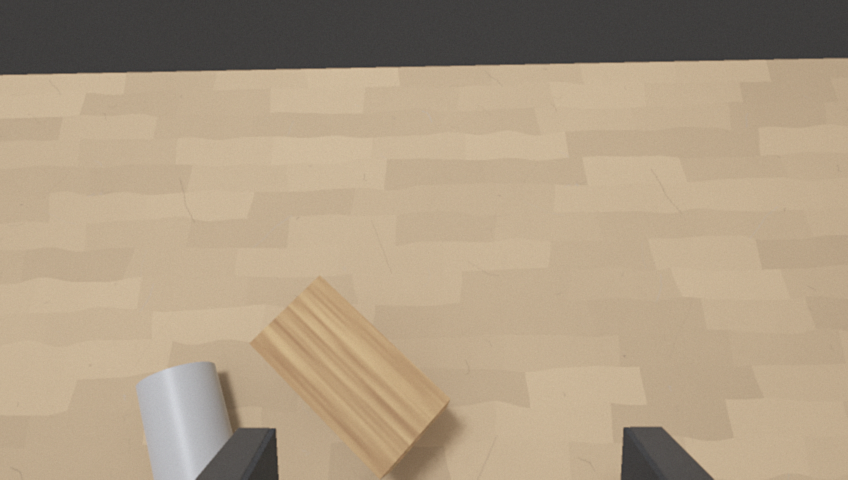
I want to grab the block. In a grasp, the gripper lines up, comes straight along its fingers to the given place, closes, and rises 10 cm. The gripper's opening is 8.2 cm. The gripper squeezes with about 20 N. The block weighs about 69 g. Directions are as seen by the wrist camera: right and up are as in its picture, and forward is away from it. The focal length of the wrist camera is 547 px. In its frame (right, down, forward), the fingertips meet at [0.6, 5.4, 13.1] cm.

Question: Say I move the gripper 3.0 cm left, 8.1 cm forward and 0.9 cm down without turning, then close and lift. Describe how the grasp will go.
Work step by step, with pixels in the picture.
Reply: Open fingertips: [257, 403] and [469, 402]
Their height above the table: 3.0 cm
Way in: clear.
The fingers overlap it by 2.4 cm from their tips.
Width at the pads: 6.0 cm
Once gripped, the pads press on it about 10° from head-on.
Weight: about 69 g
Center of mass: [355, 377]
The pads can hold that.
Answer: It's held firmly, and lifts cleanly.
